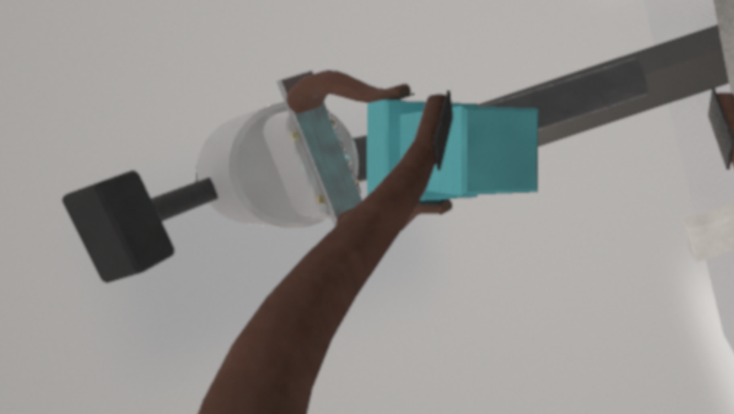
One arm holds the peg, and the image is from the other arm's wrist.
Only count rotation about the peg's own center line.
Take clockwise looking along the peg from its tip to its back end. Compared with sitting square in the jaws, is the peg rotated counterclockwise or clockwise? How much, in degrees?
21.3 deg clockwise
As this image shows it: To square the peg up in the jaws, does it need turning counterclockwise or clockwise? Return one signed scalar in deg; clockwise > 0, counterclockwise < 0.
-21.3
